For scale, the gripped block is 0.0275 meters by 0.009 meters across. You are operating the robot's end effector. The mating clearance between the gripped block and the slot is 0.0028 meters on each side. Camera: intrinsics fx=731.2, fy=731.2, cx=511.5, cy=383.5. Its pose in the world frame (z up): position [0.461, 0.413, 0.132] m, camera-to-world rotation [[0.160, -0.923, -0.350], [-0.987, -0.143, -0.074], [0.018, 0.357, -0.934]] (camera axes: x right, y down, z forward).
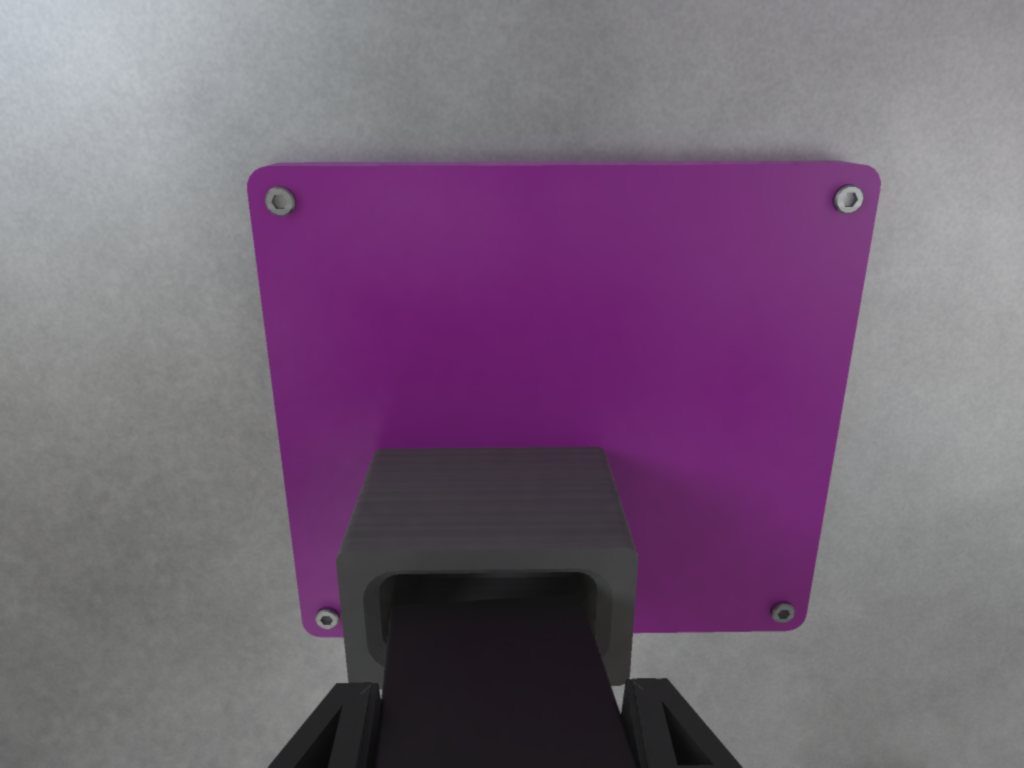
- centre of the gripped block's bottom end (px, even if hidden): (487, 624)
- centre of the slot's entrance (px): (488, 621)
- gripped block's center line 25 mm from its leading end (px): (501, 756)
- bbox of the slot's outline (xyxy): [375, 579, 600, 661]
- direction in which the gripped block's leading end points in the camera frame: [-0.10, -0.29, 0.95]
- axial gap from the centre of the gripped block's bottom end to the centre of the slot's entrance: 3 mm
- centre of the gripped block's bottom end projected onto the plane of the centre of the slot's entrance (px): (487, 611)

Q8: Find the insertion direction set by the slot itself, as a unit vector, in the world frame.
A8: [0.00, 0.00, -1.00]

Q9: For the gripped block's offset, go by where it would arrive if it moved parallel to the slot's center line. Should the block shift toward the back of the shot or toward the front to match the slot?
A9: Toward the back

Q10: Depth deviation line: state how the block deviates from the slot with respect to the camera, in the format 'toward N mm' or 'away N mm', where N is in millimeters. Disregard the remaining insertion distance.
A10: toward 2 mm

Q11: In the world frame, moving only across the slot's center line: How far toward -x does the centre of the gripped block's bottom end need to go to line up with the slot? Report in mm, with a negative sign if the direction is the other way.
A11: 2

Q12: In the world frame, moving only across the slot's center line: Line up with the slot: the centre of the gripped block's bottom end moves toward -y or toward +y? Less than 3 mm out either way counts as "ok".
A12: ok

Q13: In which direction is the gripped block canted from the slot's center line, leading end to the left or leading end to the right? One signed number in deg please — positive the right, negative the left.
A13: -4.5

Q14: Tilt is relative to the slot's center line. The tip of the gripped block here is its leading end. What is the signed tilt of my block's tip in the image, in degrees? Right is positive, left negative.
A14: -4.5°

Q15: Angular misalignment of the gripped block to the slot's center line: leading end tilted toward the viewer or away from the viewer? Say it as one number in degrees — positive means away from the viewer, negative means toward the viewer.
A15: 4.4

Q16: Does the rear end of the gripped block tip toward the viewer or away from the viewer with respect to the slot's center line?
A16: toward

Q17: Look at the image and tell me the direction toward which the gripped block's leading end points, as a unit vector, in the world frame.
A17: [-0.09, 0.07, -0.99]
